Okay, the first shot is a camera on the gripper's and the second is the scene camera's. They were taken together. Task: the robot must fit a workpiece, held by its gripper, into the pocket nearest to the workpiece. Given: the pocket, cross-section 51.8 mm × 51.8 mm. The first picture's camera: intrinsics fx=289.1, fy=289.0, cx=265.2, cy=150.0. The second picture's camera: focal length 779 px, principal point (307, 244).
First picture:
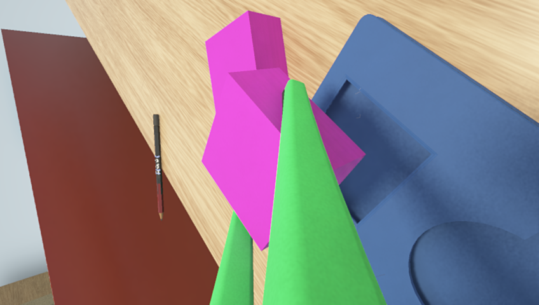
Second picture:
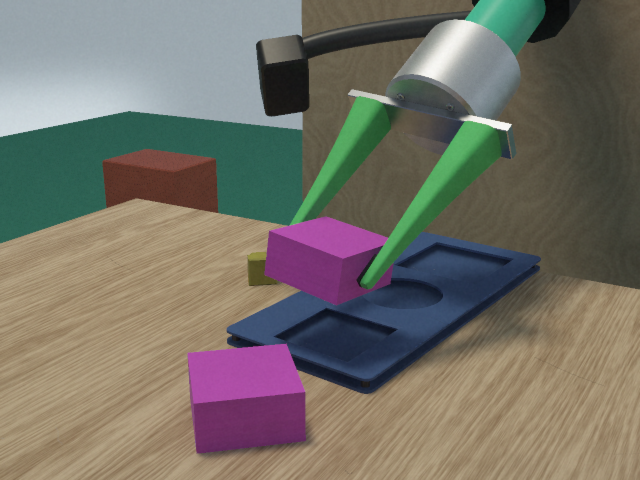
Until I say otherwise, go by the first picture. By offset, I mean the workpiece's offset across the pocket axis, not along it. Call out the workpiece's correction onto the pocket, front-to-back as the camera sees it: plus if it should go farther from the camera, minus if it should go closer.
-5 mm
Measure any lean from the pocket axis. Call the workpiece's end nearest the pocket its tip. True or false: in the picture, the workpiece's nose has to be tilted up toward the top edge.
False
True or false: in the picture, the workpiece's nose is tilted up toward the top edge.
True
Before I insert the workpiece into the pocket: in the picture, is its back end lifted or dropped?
Dropped
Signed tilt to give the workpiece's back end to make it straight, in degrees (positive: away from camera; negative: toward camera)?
-2°
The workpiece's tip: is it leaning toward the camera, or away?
toward
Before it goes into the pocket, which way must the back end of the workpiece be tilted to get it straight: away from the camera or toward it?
The back end must be tilted 2° toward the camera.
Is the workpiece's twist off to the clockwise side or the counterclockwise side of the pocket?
clockwise
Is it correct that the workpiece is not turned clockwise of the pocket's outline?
No
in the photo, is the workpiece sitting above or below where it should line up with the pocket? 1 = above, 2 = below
1
